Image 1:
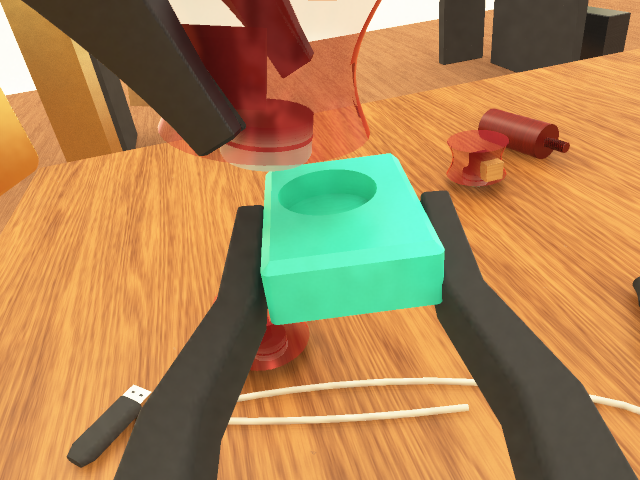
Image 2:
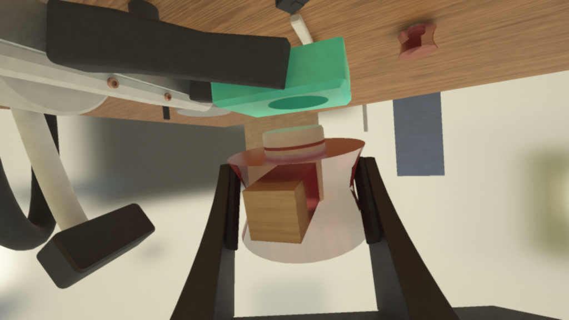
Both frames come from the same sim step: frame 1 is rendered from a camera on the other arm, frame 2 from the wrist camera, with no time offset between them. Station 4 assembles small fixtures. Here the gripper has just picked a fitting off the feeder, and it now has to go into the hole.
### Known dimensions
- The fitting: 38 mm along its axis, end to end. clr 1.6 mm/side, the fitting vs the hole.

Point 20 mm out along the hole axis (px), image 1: [318, 117]
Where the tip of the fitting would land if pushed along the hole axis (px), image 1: [273, 195]
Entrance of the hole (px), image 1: [327, 190]
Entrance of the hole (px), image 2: [297, 103]
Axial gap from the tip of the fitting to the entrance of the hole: 12 mm
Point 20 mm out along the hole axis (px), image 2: [301, 149]
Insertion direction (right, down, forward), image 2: [-0.08, -1.00, -0.04]
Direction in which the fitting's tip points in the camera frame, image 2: [-0.13, -0.97, -0.20]
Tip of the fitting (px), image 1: [266, 153]
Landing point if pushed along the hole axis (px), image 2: [289, 96]
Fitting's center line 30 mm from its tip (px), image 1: [266, 26]
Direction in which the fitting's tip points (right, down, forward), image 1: [-0.06, 0.85, 0.52]
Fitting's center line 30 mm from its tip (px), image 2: [301, 203]
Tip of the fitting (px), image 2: [292, 128]
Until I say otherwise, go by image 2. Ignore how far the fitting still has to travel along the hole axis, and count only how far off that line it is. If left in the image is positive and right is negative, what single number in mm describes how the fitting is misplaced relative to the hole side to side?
+3 mm
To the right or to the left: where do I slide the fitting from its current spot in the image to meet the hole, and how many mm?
To the right, 3 mm
